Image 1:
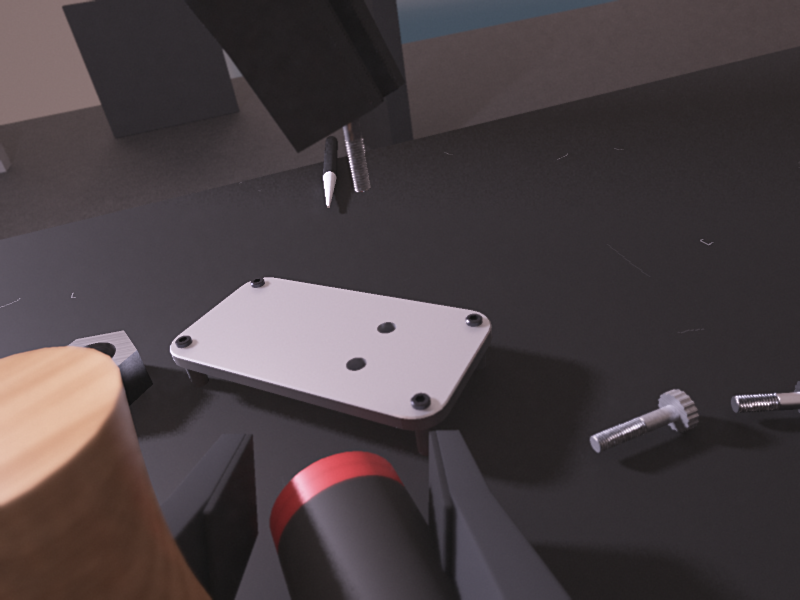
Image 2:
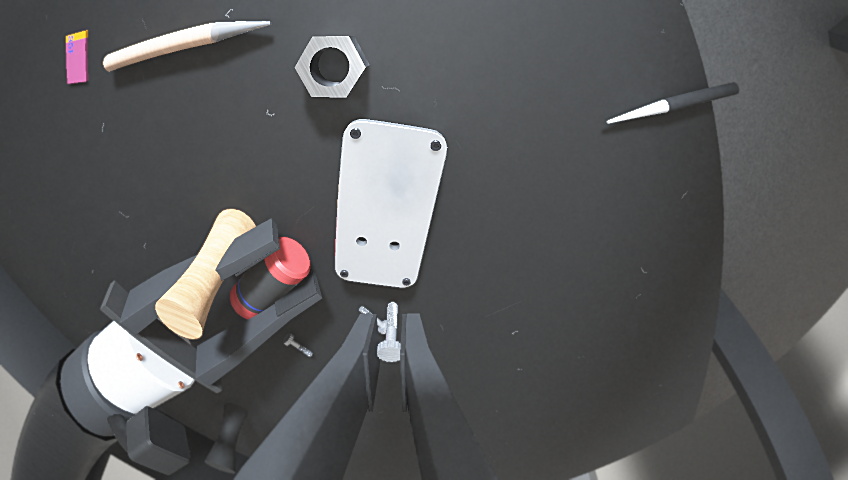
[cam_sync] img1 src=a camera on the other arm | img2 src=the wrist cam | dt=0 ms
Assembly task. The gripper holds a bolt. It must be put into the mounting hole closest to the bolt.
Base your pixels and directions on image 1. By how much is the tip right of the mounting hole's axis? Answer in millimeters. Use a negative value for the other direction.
0.3
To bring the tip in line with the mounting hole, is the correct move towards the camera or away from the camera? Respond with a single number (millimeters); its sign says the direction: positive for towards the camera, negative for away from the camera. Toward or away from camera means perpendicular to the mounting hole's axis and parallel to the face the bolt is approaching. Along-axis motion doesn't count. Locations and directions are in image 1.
0.7
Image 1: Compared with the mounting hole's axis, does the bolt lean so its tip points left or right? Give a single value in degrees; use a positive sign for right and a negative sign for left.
0
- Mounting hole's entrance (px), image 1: (386, 327)
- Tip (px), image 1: (362, 189)
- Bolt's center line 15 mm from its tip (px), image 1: (351, 127)
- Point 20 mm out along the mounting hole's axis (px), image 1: (375, 265)
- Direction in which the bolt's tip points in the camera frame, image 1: [0.13, 0.84, 0.53]
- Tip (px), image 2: (392, 305)
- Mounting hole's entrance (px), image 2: (394, 245)
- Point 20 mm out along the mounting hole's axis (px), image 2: (392, 271)
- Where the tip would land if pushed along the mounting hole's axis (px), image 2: (396, 245)
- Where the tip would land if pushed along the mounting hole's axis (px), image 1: (387, 326)
